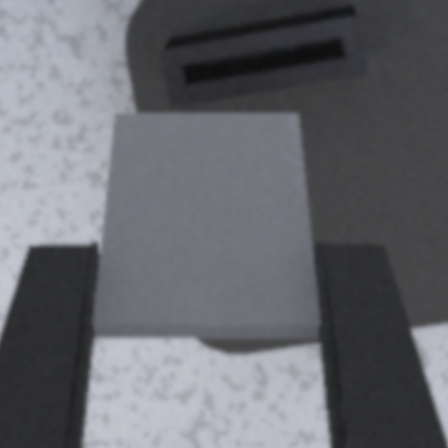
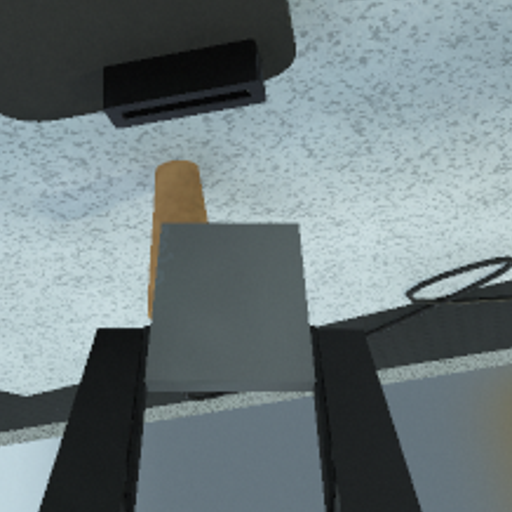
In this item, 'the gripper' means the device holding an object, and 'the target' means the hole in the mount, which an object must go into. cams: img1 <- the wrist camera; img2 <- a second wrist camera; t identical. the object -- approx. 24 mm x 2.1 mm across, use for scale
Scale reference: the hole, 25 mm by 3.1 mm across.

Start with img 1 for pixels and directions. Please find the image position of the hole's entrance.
[262, 62]
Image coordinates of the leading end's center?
[206, 117]
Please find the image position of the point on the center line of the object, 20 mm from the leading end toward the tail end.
[206, 240]
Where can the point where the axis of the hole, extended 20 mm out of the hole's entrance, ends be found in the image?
[256, 96]
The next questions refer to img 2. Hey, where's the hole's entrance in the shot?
[185, 105]
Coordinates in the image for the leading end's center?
[230, 227]
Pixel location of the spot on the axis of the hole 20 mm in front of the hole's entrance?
[192, 204]
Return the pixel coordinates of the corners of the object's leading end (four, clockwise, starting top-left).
[161, 222], [298, 222], [298, 231], [161, 231]
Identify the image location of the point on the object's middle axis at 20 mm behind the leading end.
[230, 319]
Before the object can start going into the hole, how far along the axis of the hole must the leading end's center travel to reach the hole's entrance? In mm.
25.4 mm
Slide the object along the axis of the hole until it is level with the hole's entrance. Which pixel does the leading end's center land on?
[217, 99]
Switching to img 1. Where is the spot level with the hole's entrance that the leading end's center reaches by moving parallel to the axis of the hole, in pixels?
[222, 71]
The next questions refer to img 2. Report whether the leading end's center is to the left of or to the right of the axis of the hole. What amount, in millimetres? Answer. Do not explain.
6.2 mm right
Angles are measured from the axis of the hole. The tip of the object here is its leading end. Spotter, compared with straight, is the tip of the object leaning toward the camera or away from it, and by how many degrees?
Away from the camera, 27.1°
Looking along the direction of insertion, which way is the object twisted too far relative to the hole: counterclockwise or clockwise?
clockwise
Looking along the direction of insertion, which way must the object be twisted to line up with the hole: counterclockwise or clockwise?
counterclockwise
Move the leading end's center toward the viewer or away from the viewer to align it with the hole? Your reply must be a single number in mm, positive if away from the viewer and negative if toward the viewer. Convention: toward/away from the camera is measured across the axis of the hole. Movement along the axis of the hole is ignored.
1.4
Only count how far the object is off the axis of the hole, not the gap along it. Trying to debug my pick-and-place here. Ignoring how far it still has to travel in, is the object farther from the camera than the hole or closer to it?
Closer
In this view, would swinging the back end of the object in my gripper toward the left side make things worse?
Yes
